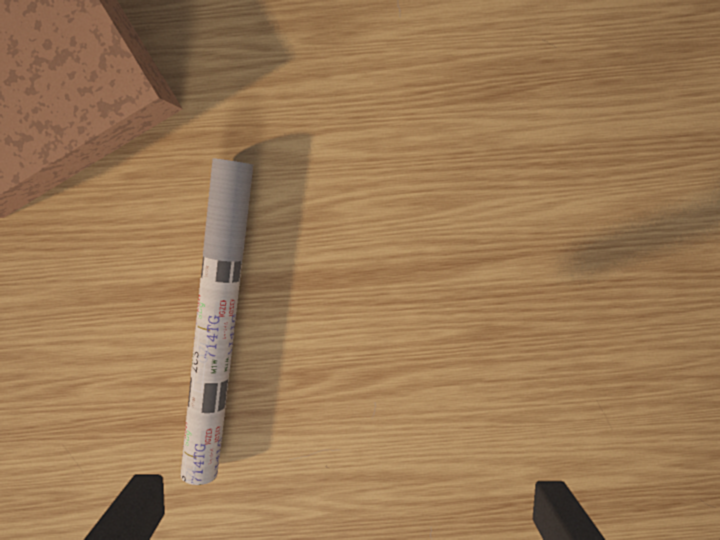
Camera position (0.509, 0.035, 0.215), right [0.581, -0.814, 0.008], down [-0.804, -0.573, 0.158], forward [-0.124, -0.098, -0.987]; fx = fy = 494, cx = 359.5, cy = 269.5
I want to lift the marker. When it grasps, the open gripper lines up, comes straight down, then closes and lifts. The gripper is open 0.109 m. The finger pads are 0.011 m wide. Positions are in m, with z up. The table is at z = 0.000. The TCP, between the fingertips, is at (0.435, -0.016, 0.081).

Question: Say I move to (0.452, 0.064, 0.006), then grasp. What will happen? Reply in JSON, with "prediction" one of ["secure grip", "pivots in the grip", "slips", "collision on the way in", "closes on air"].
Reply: {"prediction": "secure grip"}

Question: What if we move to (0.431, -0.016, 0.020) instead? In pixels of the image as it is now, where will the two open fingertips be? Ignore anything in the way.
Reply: (216, 412) and (476, 417)
